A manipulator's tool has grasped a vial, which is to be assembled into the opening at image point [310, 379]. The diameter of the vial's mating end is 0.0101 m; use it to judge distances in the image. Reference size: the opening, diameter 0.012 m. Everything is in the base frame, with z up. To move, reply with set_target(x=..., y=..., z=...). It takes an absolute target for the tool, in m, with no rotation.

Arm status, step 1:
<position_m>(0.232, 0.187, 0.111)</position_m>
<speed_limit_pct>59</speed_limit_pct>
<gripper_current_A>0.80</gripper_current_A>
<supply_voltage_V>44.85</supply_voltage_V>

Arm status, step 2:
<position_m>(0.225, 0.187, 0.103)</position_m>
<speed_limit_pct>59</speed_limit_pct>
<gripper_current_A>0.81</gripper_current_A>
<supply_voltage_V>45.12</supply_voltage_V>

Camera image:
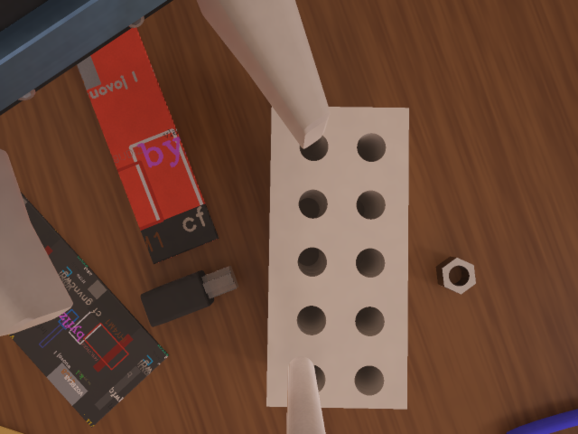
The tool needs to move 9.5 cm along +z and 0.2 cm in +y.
set_target(x=0.225, y=0.189, z=0.198)
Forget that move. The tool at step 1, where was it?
(0.232, 0.187, 0.111)
